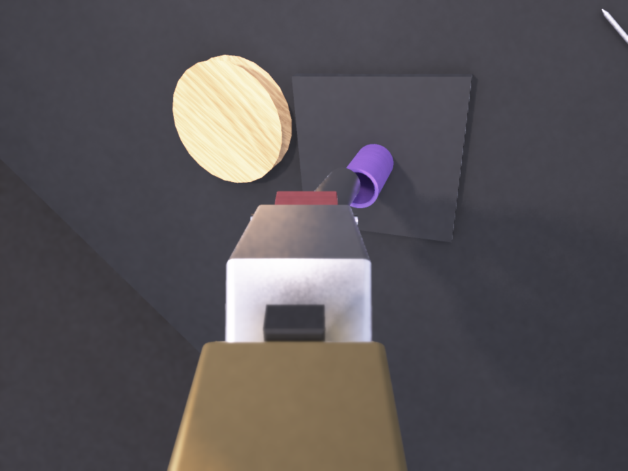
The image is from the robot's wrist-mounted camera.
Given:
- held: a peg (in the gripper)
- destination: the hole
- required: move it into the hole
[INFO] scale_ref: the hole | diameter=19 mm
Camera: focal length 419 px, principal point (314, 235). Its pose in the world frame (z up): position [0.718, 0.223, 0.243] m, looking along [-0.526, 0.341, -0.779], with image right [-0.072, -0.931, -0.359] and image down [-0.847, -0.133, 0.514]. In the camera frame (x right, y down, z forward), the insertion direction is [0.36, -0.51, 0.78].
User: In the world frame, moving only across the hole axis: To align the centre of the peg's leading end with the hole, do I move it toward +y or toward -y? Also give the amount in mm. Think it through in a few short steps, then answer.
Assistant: Move to the right ≈ 5.2 mm, along [-0.08, -1.00, 0.00]
Move toward the bottom of the picture ≈ 6.0 mm, along [-1.00, 0.08, 0.00]
y: 5.2 × -1.0 + 6.0 × 0.08 = -4.7 mm
Final answer: 4.7 mm -y
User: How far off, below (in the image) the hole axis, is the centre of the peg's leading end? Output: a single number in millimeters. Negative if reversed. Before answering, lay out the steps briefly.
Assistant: Leading end at (343, 183), hole at (357, 188)
Gap along the axis ≈ 8.6 mm
Pushed straight in, it lands at (348, 177)
Its miss has a component of 10.1 px toward the top of the picture
Scale that way ≈ 1.68 px/mm
Offset = 10.1 / 1.68 = 6.0 mm
Final answer: -6.0
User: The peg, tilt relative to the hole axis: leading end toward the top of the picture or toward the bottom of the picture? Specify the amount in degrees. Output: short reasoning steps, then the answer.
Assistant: Leading end at (343, 183)
10 mm back along its center line: (337, 191)
If it were straight, that would be at (337, 192)
The difference has a component of 1.0 px toward the top of the picture
At about 1.78 px/mm, that's 1.0 / 1.78 = 0.6 mm
Its tail end leans asin(0.6 / 10) = 3° that way, so its leading end points toward the bottom of the picture
Final answer: 3 degrees down
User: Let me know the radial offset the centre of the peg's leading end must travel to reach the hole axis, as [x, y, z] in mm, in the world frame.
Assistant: [-6.4, -4.8, 0.0]
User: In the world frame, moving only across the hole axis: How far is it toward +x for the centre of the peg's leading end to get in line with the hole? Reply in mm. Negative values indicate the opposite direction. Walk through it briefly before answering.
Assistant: Move to the right ≈ 5.2 mm, along [-0.08, -1.00, 0.00]
Move toward the bottom of the picture ≈ 6.0 mm, along [-1.00, 0.08, 0.00]
x: 5.2 × -0.08 + 6.0 × -1.0 = -6.4 mm
Final answer: -6.4
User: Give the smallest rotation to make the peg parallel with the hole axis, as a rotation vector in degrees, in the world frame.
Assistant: [-1, -3, 0]
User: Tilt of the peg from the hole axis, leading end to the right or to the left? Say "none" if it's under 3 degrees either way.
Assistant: none
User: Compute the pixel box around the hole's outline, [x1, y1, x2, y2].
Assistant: [340, 172, 374, 204]
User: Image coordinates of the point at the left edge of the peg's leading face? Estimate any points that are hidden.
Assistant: (327, 181)
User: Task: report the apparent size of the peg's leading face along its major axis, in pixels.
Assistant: 34
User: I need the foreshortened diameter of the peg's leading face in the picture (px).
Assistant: 31
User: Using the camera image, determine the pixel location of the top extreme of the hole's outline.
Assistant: (358, 172)
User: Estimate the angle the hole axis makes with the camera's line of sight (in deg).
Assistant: 30
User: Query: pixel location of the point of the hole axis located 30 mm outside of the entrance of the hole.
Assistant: (340, 215)
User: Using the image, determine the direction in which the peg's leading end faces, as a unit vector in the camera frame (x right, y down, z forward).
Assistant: [0.34, -0.47, 0.81]
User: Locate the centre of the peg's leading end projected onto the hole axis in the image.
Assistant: (352, 195)
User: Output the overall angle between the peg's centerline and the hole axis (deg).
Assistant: 3
